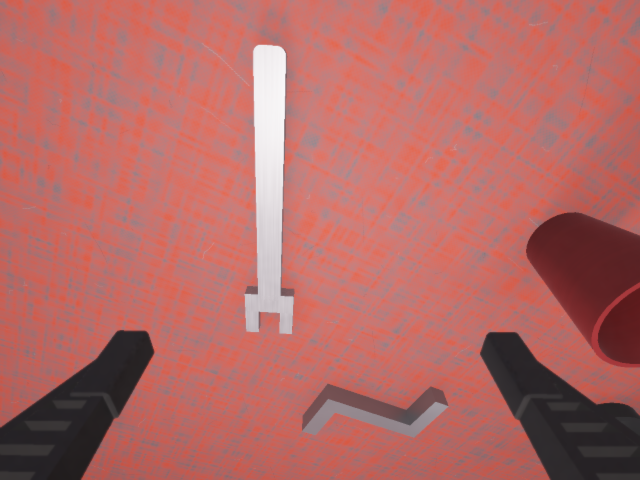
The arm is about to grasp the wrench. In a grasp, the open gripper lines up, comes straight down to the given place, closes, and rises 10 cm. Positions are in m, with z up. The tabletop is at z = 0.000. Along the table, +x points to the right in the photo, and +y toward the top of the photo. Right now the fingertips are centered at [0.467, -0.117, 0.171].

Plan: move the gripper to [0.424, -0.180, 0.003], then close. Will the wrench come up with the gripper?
Yes.
